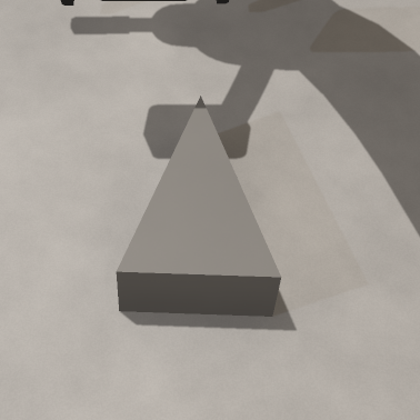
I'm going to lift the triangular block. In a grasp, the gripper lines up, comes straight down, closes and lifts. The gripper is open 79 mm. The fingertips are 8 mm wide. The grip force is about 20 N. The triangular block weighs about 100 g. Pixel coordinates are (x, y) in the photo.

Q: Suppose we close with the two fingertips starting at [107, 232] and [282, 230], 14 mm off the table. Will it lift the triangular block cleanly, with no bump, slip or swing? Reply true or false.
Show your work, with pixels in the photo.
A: Way in: clear.
The fingers overlap it by 19 mm from their tips.
Width at the pads: 46 mm
Once gripped, the pads press on it about 20° from head-on.
Weight: about 100 g
Center of mass: [197, 230], 1 mm horizontally from the middle of where it's gripped
The pads can hold that.
Answer: true
